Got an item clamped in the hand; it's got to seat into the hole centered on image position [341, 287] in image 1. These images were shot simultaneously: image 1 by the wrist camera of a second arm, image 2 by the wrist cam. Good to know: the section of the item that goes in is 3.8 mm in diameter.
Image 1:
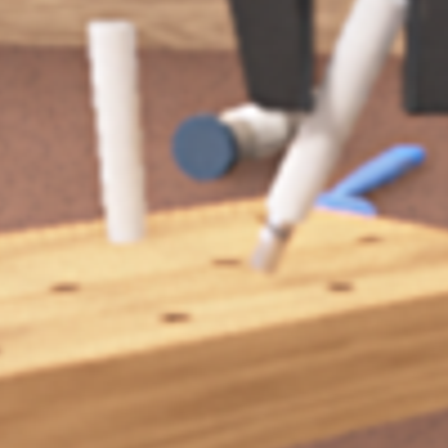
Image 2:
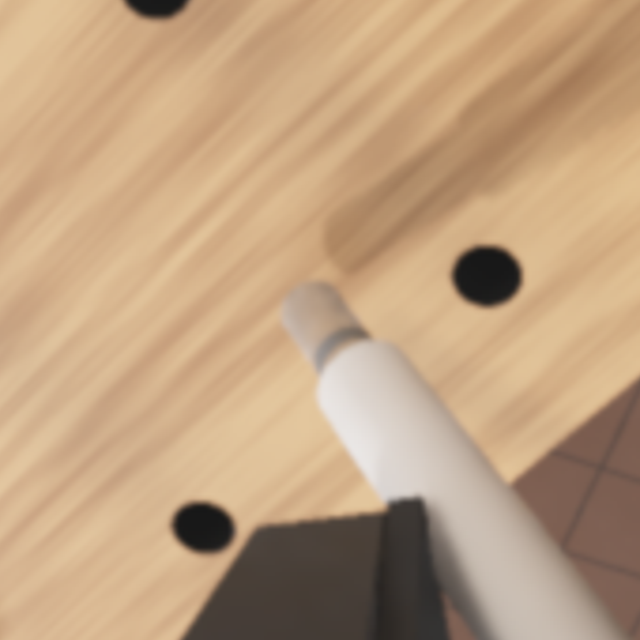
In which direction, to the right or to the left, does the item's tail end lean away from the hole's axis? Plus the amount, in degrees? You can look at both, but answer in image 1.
26° right
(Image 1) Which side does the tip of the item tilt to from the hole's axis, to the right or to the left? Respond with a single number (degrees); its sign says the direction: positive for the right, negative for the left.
-26
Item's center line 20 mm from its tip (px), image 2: [450, 501]
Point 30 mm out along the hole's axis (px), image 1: [331, 60]
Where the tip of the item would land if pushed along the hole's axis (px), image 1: [263, 288]
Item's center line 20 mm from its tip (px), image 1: [322, 136]
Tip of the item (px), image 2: [309, 305]
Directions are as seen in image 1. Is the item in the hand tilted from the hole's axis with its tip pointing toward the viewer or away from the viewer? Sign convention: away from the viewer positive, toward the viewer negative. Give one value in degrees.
10
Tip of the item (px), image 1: [262, 267]
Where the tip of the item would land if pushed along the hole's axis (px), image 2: [314, 283]
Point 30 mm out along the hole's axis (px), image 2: [468, 572]
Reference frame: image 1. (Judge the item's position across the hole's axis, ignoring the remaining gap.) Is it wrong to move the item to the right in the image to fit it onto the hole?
No
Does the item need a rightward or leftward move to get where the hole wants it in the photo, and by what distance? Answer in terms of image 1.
Rightward, 10.5 mm
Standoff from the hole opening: 2.8 mm
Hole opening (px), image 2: [487, 276]
